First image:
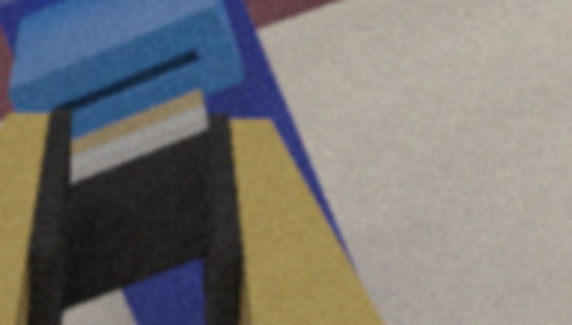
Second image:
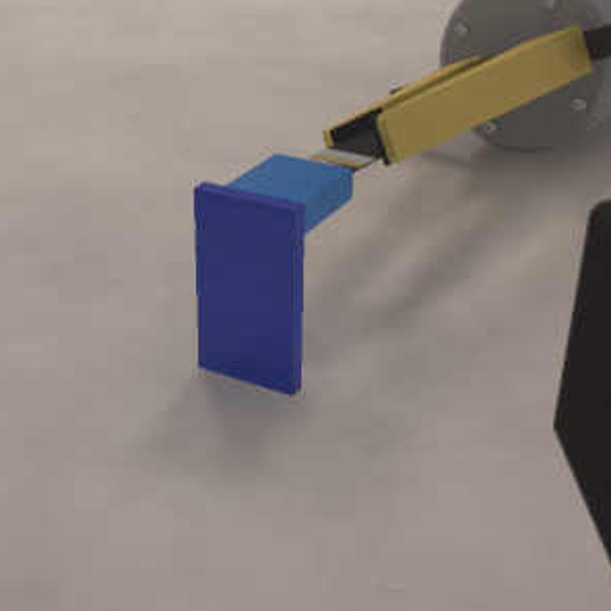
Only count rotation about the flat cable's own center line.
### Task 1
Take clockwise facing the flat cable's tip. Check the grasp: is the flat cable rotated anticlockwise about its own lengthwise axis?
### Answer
No
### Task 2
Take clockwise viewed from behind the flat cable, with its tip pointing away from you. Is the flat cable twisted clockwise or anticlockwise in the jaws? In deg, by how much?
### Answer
24° anticlockwise
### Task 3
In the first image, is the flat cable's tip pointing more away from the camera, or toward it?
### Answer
Away
